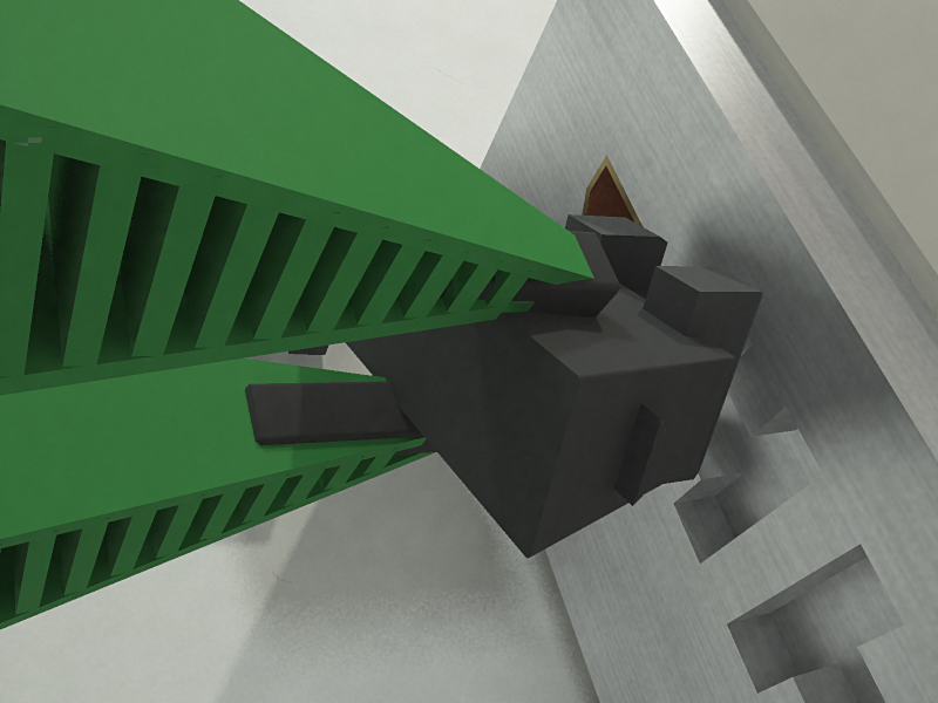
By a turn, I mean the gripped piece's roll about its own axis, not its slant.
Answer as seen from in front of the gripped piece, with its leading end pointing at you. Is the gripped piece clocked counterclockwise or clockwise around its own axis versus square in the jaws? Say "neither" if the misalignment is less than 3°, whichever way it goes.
Clockwise

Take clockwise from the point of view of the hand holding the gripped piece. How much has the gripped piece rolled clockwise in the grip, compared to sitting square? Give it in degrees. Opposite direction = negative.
-29
